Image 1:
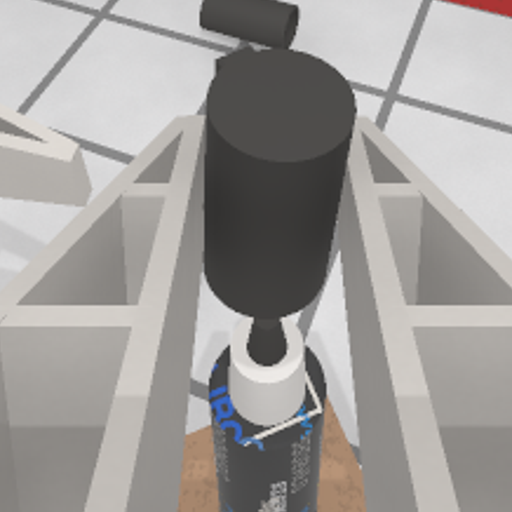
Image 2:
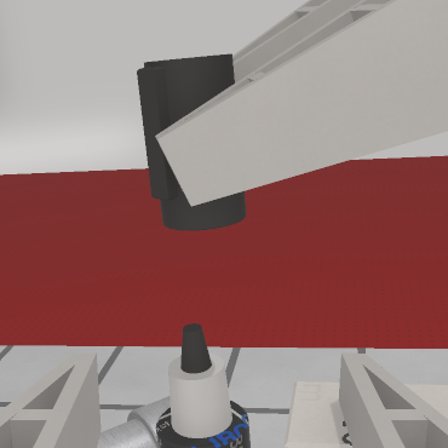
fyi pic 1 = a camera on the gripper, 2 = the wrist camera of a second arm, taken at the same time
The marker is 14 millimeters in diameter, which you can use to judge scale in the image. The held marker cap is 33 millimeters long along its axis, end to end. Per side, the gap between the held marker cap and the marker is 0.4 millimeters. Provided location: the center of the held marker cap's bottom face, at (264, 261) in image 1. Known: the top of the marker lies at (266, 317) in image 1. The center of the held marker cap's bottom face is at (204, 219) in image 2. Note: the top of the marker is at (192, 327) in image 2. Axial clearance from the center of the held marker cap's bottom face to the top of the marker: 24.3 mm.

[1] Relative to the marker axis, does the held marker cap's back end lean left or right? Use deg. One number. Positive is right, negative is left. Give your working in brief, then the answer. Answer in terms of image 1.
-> Lower end at (264, 261)
30 mm back along its center line: (279, 120)
If it were straight, that would be at (263, 120)
The difference has a component of 15.9 px right
At about 8.28 px/mm, that's 15.9 / 8.28 = 1.9 mm
Its back end leans asin(1.9 / 30) = 4° that way, so its lower end points left
Answer: 4
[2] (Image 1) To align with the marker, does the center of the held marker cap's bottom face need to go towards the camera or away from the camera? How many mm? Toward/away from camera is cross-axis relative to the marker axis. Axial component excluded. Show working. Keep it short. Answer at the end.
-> Image 1: lower end at (264, 261), marker at (266, 317)
Image 2: lower end at (204, 219), marker at (192, 327)
Let g be the gap along the axis, d the offset away from image 1's camera, and s the offset to the right in image 1
s ≈ -0.2 mm
In image 1 it looks 7.4 mm out along the axis: 0.48 g + 0.87 d = 7.4
In image 2 it looks 22.1 mm out along the axis: 0.9 g - 0.06 d + 0.43 s = 22.1
Solving: g = 24.3 mm, d = -4.9 mm
Answer: away, 4.9 mm
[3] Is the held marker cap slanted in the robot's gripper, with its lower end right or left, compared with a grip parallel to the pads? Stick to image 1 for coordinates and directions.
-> left
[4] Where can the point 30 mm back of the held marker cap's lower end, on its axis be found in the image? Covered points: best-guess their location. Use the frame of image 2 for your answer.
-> (189, 75)
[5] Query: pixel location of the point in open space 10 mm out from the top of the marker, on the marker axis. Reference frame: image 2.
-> (187, 285)
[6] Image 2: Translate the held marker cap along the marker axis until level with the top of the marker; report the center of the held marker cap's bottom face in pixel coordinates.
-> (214, 324)
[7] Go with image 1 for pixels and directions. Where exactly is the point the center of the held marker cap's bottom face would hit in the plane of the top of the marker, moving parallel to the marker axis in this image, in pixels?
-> (265, 347)
